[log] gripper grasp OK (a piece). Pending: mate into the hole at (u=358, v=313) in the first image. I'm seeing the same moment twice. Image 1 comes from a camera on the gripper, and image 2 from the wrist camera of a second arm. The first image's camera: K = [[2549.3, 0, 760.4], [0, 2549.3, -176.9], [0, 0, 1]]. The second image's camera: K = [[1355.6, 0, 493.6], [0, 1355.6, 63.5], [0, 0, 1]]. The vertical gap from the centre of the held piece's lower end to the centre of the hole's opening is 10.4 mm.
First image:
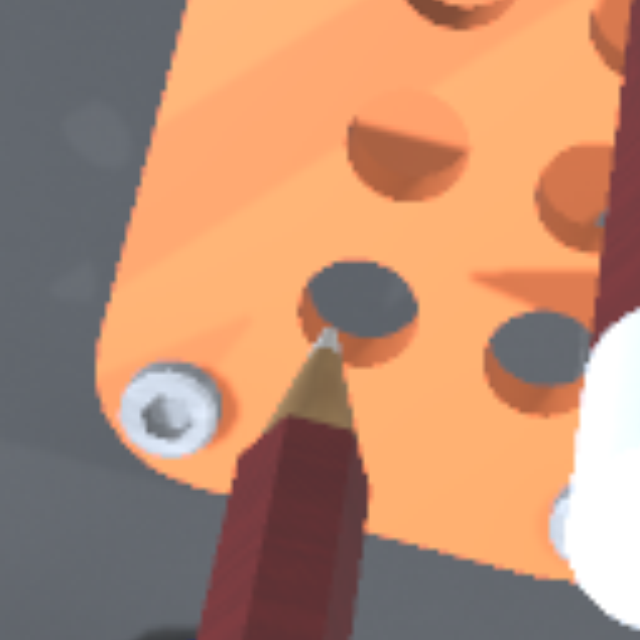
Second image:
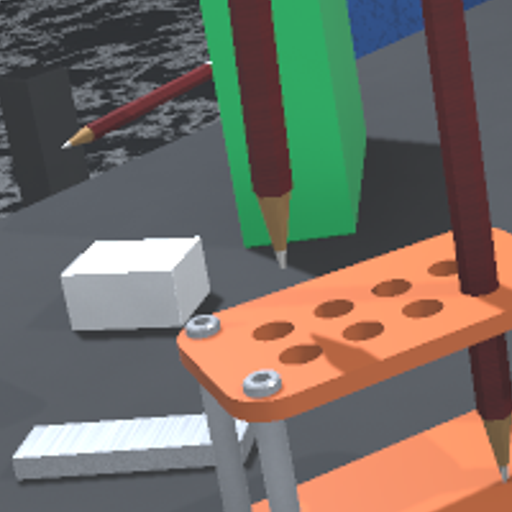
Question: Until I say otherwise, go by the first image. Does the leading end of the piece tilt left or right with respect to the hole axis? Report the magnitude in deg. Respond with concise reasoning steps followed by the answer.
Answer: Leading end at (329, 331)
20 mm back along its center line: (295, 523)
If it were straight, that would be at (268, 524)
The difference has a component of 25.5 px right
At about 19.71 px/mm, that's 25.5 / 19.71 = 1.3 mm
Its back end leans asin(1.3 / 20) = 4° that way, so its leading end points left
Final answer: Left, 4°

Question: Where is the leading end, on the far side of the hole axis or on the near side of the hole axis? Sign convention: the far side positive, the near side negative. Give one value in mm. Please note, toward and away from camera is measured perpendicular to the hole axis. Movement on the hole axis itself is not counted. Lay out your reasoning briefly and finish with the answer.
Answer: The first image: leading end at (329, 331), hole at (358, 313)
The second image: leading end at (282, 268), hole at (273, 330)
Let g be the gap along the axis, d the offset away from the first image's camera, and s the offset to the right in the first image
s ≈ -1.3 mm
In the first image it looks 1.4 mm out along the axis: 0.49 g + 0.87 d + 0.01 s = 1.4
In the second image it looks 10.5 mm out along the axis: 0.91 g - 0.13 d - 0.4 s = 10.5
Solving: g = 10.4 mm, d = -4.2 mm
Final answer: -4.2

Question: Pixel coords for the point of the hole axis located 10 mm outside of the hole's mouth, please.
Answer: (333, 395)

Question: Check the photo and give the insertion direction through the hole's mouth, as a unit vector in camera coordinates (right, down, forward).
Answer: [0.00, -0.30, 0.95]

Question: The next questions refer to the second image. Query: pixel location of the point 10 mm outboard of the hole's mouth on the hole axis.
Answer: (263, 279)

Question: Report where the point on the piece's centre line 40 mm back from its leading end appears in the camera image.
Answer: (256, 55)

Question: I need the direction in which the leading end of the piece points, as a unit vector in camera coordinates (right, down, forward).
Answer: [0.07, 0.95, 0.31]

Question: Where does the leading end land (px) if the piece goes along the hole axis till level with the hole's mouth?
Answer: (292, 320)

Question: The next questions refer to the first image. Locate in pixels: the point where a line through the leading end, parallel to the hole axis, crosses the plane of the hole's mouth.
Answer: (356, 249)

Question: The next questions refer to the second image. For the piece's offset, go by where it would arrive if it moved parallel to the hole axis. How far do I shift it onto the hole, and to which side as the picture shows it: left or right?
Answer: 3.6 mm to the left

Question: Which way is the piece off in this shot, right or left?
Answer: It's off to the right.
